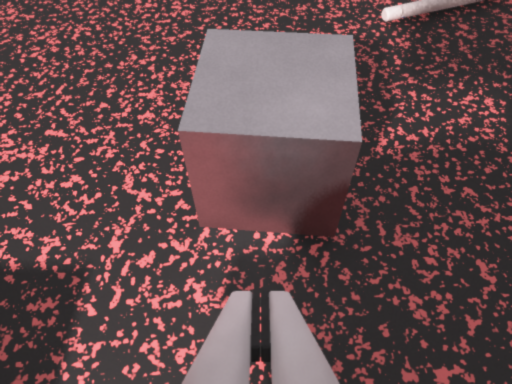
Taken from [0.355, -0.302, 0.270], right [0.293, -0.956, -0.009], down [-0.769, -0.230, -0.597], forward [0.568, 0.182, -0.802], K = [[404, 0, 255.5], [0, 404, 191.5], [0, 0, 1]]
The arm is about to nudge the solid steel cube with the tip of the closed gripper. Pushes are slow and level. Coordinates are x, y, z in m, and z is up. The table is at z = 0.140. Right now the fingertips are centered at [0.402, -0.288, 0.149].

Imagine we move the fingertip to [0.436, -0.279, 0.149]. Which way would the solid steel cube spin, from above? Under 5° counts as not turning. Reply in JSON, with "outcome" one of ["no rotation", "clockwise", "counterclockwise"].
{"outcome": "no rotation"}
